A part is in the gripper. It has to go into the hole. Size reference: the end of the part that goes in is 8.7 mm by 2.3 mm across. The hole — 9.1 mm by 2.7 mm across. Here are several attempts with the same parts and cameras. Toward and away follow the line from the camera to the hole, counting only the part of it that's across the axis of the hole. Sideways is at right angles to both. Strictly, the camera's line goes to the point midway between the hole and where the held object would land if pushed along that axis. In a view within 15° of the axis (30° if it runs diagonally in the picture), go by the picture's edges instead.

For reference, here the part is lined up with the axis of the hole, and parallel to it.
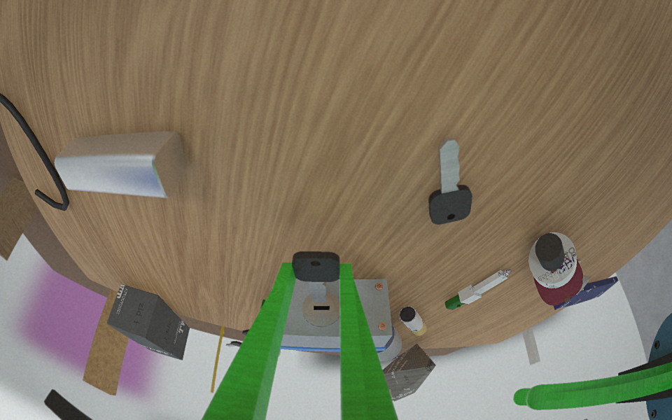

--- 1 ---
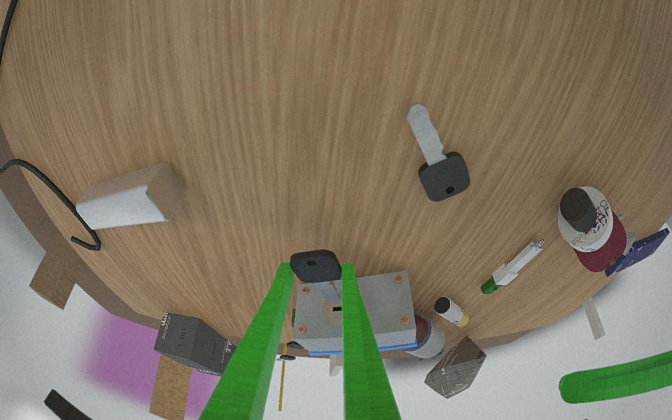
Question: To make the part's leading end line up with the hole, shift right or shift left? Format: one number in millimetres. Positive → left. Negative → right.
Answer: 0

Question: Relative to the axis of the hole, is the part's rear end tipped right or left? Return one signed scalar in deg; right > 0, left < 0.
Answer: 0

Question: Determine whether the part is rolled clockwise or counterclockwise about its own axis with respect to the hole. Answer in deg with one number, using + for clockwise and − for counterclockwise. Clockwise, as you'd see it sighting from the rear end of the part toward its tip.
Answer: 0

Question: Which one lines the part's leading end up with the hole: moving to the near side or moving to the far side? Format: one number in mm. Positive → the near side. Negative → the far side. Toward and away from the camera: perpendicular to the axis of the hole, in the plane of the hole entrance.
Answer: 0
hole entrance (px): [340, 308]

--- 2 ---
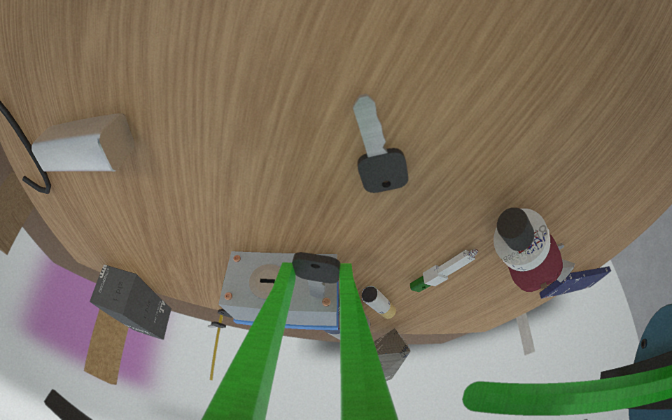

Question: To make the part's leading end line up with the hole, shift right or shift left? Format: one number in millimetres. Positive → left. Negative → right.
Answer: 24

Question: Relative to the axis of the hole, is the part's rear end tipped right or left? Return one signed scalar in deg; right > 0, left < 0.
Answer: 1

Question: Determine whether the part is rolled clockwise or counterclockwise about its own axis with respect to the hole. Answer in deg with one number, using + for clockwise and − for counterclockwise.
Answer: 8

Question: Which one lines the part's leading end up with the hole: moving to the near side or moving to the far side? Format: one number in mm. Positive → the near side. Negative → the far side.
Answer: -20
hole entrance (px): [267, 280]

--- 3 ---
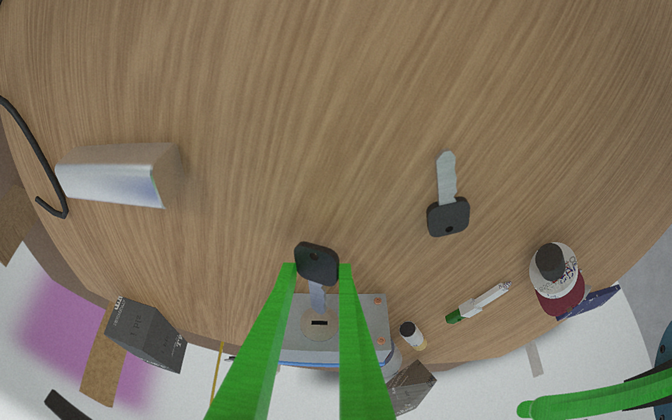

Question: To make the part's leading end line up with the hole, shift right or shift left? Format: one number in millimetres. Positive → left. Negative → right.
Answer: 1

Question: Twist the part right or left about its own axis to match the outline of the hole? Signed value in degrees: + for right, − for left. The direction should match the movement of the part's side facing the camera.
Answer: 23

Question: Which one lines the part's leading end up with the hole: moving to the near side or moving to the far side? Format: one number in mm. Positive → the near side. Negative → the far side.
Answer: 0
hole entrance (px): [319, 322]

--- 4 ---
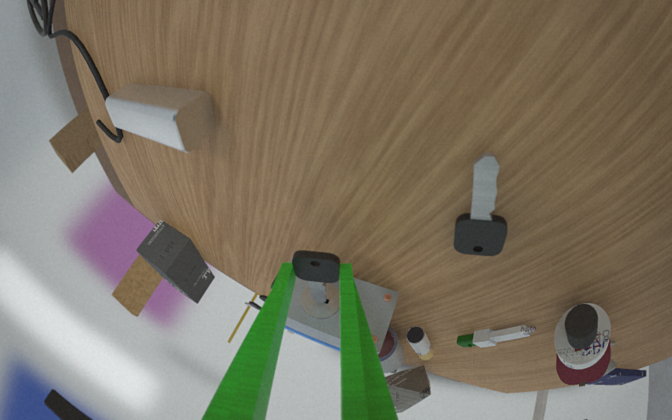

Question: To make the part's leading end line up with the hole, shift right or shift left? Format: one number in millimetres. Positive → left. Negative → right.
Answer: 0

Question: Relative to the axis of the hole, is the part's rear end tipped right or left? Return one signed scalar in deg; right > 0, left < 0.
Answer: 2

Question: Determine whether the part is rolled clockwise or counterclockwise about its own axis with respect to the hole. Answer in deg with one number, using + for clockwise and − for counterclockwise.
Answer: -16

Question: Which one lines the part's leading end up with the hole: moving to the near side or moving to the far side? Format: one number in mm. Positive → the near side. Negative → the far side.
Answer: -2
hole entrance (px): [321, 299]

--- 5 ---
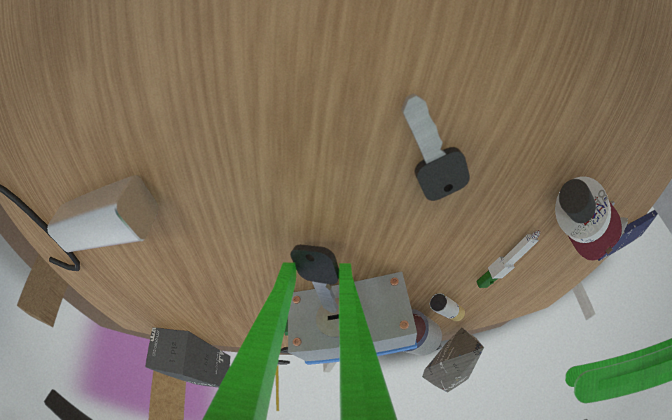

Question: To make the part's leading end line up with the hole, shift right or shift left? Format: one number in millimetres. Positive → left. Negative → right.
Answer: 0

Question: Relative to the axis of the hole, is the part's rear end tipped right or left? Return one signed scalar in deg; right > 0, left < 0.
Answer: 1

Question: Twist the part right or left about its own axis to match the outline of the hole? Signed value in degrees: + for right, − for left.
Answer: 22

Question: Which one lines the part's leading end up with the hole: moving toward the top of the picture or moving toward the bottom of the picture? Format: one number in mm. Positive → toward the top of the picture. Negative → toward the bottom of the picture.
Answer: -2
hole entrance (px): [335, 316]

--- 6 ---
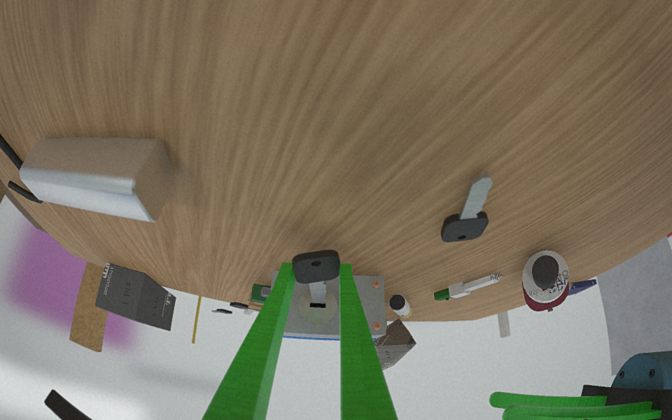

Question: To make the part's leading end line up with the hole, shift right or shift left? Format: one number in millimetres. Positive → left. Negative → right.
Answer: 1

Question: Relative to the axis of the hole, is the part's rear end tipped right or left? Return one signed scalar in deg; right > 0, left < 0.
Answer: -5

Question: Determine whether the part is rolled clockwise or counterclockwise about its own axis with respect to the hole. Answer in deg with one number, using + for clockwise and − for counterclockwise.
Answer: -11

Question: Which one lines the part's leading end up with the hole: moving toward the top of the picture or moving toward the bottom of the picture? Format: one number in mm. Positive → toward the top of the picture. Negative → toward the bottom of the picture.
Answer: -1
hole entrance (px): [317, 305]

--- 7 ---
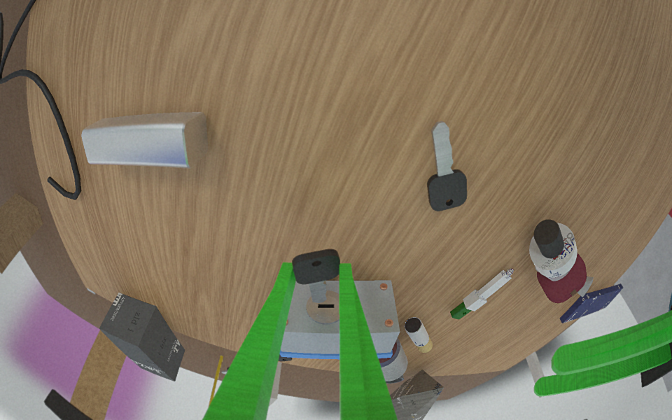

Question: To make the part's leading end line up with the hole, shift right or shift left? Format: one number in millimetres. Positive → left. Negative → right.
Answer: -3

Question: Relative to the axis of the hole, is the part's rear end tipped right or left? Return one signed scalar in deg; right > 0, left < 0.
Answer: -1

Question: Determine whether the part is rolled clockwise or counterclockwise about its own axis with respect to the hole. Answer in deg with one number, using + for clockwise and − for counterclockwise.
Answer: -15

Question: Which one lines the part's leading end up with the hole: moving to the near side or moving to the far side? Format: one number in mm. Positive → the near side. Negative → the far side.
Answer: -1
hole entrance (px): [326, 306]
